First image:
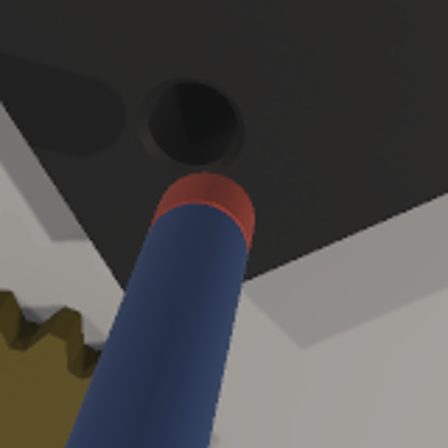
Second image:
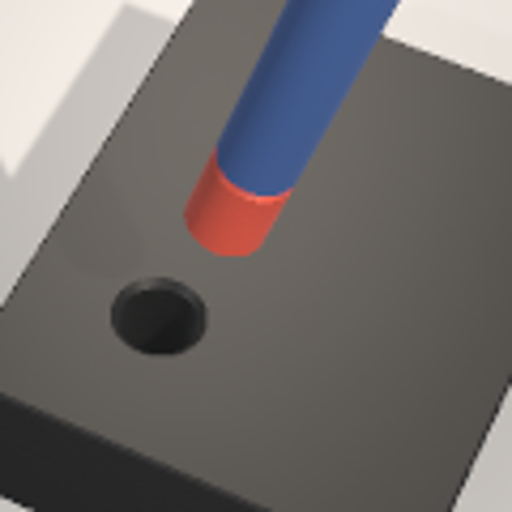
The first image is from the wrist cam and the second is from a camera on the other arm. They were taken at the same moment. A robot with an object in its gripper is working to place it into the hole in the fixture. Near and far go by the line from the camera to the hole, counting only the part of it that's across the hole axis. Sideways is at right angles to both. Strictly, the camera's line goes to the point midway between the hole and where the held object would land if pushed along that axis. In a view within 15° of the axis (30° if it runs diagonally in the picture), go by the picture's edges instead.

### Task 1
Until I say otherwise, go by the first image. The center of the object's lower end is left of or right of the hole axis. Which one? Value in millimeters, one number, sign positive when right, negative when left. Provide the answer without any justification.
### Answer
+6

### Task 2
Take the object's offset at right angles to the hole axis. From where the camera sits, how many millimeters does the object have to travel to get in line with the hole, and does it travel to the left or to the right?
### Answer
6 mm, to the left

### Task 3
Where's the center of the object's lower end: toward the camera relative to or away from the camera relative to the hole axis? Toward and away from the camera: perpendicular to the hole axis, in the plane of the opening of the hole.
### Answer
Toward

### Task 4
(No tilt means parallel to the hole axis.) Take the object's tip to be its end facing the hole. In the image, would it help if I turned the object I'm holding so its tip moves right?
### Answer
Yes

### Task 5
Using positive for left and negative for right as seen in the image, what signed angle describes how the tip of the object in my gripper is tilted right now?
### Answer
3°

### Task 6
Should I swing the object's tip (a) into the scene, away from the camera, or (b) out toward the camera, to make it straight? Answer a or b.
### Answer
b
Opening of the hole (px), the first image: (191, 127)
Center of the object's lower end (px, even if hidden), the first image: (206, 216)
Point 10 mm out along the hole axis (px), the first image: (170, 163)
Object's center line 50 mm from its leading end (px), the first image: (150, 407)
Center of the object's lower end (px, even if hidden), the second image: (222, 226)
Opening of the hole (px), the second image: (159, 316)
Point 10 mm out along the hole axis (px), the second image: (167, 267)
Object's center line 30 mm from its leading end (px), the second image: (320, 43)
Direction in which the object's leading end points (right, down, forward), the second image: [-0.22, 0.42, 0.88]
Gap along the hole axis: 24 mm
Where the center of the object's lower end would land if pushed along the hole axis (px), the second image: (197, 351)
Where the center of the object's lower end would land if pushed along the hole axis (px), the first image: (252, 124)
